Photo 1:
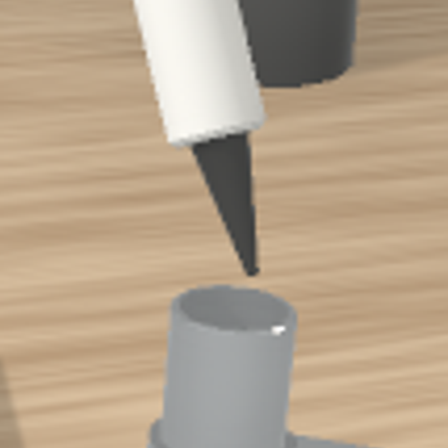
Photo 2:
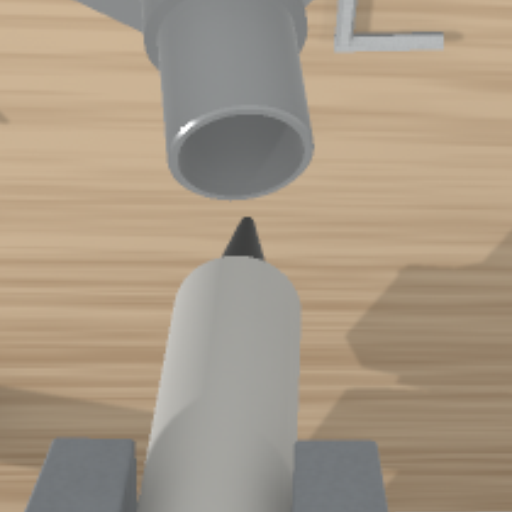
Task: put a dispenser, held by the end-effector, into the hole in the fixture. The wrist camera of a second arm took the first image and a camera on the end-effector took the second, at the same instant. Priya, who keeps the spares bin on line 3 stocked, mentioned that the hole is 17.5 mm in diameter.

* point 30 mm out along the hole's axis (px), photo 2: [264, 344]
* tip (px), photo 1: [252, 275]
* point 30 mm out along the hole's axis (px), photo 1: [250, 128]
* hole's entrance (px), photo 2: [241, 156]
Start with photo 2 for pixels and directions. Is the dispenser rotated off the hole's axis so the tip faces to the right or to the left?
right
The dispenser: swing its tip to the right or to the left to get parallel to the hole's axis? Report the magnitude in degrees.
6° left
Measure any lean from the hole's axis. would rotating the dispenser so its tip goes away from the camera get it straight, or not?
no
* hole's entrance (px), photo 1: [234, 308]
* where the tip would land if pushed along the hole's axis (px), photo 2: [241, 179]
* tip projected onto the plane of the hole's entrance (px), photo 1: [248, 320]
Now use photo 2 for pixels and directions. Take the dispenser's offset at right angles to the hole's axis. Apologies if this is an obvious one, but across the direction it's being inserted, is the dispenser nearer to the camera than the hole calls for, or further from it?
further
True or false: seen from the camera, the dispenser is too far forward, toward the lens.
False
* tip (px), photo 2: [247, 222]
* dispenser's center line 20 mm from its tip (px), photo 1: [222, 150]
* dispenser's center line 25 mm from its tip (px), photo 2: [236, 320]
